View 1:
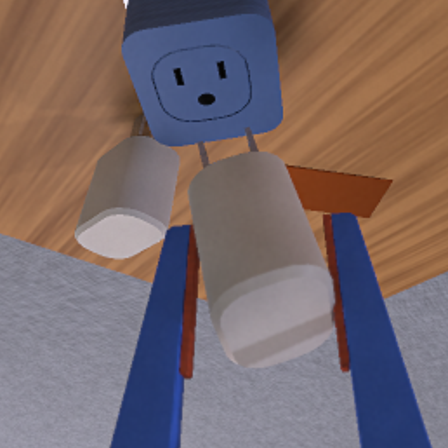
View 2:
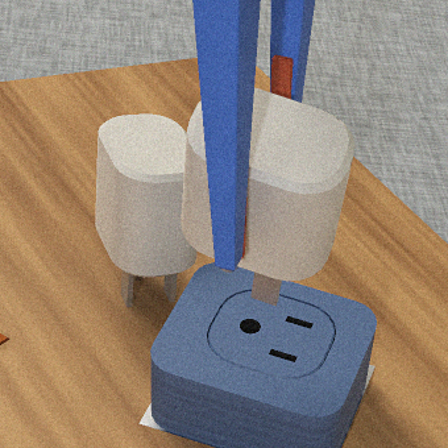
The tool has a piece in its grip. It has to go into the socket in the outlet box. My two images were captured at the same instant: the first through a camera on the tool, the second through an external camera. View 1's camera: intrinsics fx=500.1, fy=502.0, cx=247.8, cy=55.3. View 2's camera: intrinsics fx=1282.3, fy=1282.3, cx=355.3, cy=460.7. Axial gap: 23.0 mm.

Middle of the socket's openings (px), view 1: (203, 85)
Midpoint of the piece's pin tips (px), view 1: (229, 154)
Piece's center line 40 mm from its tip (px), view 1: (269, 292)
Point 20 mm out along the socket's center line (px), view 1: (206, 138)
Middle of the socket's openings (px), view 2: (272, 332)
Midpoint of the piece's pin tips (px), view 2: (252, 273)
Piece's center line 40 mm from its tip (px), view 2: (269, 156)
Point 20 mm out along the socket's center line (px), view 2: (277, 274)
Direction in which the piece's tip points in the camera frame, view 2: [-0.16, 0.49, 0.86]
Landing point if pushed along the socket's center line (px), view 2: (246, 341)
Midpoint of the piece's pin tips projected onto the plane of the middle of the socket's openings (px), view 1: (223, 94)
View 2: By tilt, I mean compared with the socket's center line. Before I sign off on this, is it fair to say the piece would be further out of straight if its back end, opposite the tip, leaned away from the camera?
No
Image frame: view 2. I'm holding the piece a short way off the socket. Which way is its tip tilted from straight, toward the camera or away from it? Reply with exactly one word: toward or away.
away
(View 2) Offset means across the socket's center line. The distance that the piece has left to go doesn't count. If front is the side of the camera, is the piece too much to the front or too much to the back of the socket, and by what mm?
Too much to the front, 3.8 mm.
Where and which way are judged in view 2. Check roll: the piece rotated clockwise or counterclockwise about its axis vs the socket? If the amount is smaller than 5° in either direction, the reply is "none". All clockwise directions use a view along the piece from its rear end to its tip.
none
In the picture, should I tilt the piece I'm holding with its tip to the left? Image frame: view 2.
No
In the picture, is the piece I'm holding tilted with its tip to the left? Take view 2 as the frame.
Yes
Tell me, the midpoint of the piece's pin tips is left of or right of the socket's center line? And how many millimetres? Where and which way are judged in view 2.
Left, 6.1 mm
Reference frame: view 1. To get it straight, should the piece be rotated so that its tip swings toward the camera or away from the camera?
Toward the camera
